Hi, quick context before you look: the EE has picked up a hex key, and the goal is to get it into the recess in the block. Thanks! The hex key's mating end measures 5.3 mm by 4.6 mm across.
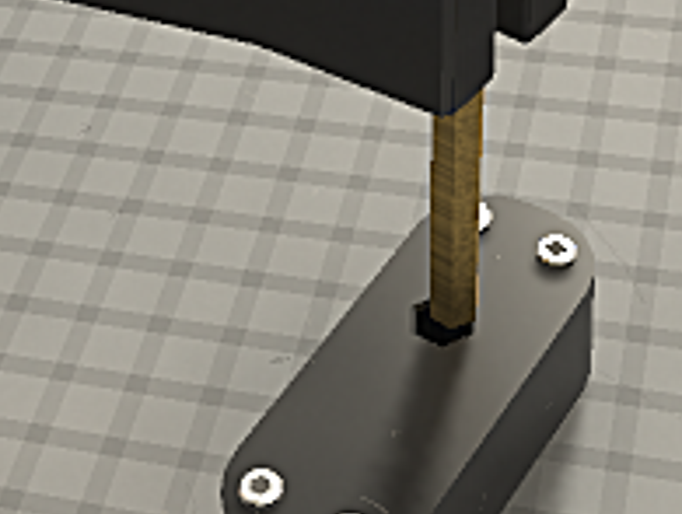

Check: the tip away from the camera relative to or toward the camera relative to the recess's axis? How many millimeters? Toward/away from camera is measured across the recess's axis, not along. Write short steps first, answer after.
Tip at (453, 310), recess at (442, 319)
Gap along the axis ≈ 0.2 mm
Pushed straight in, it lands at (453, 312)
Its miss has a component of 7.4 px away from the camera
Scale that way ≈ 7.52 px/mm
Offset = 7.4 / 7.52 = 1.0 mm
Answer: away, 1.0 mm
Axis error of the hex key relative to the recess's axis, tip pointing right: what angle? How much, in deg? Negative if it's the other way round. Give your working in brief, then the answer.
Tip at (453, 310)
20 mm back along its center line: (456, 170)
If it were straight, that would be at (448, 170)
The difference has a component of 7.6 px right
At about 10.63 px/mm, that's 7.6 / 10.63 = 0.7 mm
Its tail end leans asin(0.7 / 20) = 2° that way, so its tip points left
Answer: -2
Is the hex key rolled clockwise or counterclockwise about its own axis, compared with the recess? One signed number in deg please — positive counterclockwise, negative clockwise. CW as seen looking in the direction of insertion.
-5
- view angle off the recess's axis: 41 deg
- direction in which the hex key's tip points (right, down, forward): [0.08, 0.77, 0.64]
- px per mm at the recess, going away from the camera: 7.5
